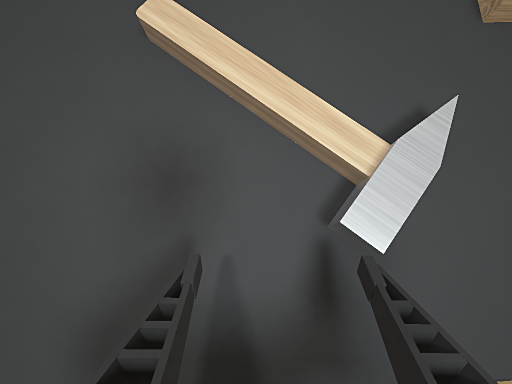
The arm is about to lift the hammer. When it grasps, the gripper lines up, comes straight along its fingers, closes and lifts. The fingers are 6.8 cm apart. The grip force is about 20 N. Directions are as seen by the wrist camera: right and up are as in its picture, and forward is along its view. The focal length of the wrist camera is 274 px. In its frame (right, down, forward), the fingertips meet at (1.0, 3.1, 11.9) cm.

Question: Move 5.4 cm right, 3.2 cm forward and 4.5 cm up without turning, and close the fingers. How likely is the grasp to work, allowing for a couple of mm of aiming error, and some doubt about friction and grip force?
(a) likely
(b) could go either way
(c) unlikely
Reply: b

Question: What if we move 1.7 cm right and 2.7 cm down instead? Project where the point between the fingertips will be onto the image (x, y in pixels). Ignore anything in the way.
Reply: (319, 325)

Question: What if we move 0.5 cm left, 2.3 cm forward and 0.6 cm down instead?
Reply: (266, 261)

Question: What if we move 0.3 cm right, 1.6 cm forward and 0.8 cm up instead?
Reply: (283, 237)

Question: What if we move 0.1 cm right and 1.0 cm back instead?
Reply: (284, 269)
